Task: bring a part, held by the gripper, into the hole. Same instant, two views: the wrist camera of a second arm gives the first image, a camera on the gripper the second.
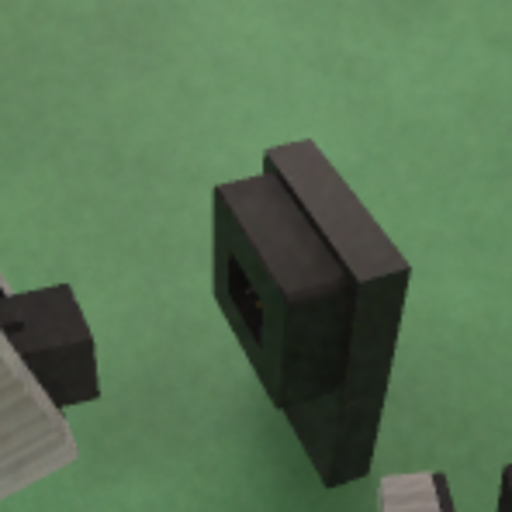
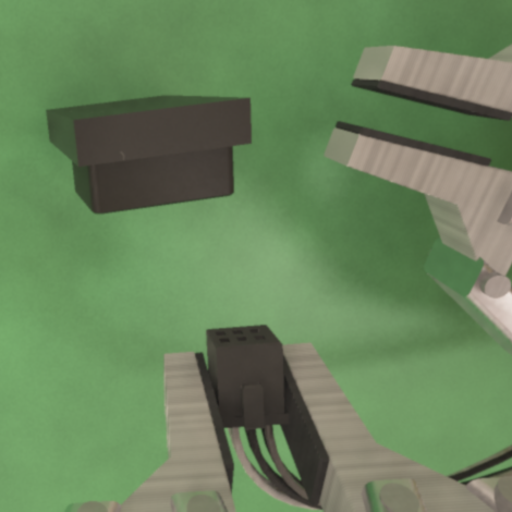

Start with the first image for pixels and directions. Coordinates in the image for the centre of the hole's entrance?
(245, 298)

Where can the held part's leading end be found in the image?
(84, 339)

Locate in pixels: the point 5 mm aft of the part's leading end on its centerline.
(41, 349)

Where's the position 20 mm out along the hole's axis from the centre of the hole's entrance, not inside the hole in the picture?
(104, 338)

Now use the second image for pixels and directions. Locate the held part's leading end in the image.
(242, 335)

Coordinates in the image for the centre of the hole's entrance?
(148, 193)

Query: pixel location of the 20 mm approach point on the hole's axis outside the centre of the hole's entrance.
(156, 294)

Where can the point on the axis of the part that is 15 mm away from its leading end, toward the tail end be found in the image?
(245, 412)

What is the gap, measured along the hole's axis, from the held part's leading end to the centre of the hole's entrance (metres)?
0.0246 m

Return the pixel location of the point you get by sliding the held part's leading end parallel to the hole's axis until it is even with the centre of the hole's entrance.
(237, 198)

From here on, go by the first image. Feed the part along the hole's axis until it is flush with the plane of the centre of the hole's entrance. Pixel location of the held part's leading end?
(284, 282)

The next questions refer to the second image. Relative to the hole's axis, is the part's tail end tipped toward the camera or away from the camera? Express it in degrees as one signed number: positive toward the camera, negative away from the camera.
3

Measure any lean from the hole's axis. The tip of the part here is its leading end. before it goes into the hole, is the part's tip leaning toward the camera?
no

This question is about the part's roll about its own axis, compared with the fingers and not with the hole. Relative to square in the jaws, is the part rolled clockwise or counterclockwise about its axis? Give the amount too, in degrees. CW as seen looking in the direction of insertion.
0°

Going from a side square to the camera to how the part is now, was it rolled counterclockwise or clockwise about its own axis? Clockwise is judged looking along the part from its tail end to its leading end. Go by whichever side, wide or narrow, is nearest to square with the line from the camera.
clockwise

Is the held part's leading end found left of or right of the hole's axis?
right

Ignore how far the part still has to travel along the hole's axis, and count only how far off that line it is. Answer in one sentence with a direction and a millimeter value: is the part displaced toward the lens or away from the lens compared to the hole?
It is displaced 9.0 mm toward the lens.

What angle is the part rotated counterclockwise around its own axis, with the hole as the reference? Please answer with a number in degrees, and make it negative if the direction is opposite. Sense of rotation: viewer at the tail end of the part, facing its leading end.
9

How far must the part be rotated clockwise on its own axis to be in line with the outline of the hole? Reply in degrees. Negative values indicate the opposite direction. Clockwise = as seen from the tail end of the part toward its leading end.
9

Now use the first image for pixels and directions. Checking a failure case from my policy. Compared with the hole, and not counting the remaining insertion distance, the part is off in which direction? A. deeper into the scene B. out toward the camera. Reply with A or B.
B

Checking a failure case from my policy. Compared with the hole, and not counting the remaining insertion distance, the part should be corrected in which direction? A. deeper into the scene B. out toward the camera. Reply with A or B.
A

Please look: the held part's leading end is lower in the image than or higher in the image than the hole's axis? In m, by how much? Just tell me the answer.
higher, 0.0005 m
